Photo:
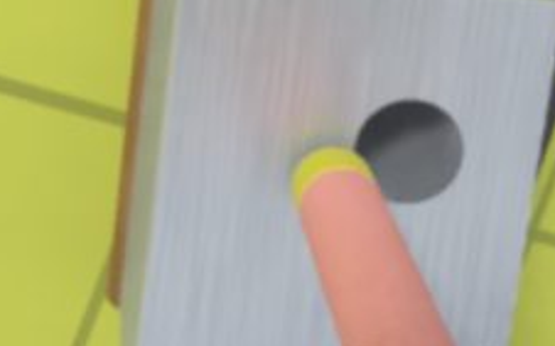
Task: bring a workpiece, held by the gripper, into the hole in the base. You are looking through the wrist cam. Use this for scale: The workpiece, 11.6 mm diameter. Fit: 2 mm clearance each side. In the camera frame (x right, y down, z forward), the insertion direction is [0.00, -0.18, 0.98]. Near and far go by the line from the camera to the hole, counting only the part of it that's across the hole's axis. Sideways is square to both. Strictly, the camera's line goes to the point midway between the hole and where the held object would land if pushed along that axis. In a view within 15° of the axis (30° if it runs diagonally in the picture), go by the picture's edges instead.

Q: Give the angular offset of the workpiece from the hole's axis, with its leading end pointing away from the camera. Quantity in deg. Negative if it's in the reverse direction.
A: 0

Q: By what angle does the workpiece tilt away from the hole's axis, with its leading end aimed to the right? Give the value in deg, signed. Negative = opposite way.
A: 0

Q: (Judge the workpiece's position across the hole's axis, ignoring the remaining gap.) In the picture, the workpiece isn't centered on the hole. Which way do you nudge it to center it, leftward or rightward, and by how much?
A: Rightward, 11.8 mm

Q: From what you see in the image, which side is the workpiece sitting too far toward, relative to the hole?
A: The left
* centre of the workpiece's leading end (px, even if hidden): (331, 184)
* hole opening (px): (408, 152)
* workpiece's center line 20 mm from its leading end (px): (355, 242)
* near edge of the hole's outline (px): (385, 105)
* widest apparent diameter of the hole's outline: 111 px
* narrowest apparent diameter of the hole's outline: 104 px
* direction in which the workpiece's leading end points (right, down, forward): [0.00, -0.19, 0.98]
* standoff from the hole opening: 1.4 mm
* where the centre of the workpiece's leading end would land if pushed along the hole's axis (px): (329, 180)
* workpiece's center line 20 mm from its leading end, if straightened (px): (355, 241)
